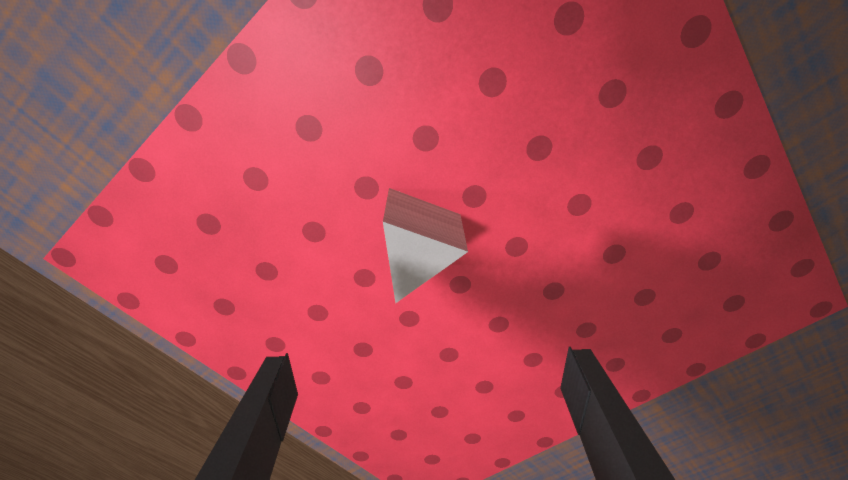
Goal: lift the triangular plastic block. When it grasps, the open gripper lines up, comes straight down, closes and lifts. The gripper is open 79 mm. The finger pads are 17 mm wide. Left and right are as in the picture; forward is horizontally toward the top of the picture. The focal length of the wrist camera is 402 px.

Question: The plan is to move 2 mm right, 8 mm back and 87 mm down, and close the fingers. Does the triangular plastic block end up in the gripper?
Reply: Yes.
